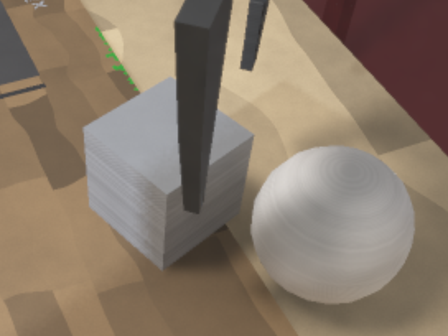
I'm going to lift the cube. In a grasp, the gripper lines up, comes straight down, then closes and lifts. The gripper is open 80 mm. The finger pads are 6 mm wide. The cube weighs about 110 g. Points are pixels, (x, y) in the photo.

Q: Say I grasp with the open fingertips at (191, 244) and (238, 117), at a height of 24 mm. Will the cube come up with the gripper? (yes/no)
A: no
